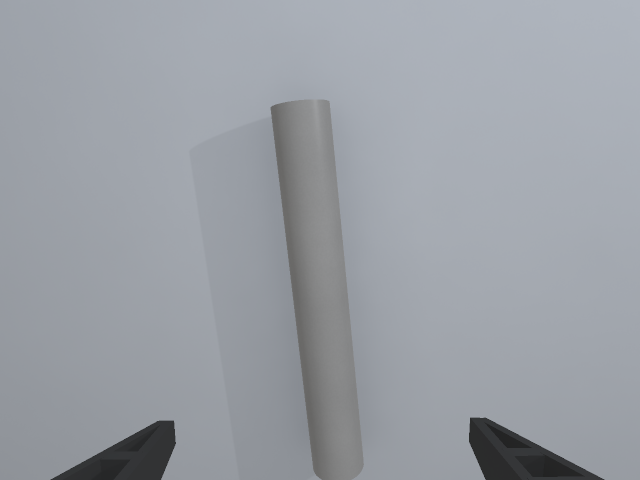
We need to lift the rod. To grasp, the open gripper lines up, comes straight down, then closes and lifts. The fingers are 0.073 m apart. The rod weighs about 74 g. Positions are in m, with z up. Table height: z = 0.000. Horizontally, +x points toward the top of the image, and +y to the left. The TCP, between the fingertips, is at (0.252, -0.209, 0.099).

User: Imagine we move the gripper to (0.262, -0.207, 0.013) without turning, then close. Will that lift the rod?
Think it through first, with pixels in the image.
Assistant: Open fingertips: (237, 291) and (398, 290)
Their height above the table: 0.013 m
Way in: clear.
The fingers overlap it by 0.012 m from their tips.
Width at the pads: 0.025 m
Once gripped, the pads press on it about 5° from head-on.
Weight: about 74 g
Center of mass: (320, 298), 0.004 m horizontally from the middle of where it's gripped
The pads can hold that.
Answer: Yes

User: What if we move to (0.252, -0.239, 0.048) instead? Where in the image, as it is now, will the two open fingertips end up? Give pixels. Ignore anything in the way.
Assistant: (303, 345) and (501, 343)

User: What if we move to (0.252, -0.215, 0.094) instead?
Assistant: (204, 420) and (486, 418)
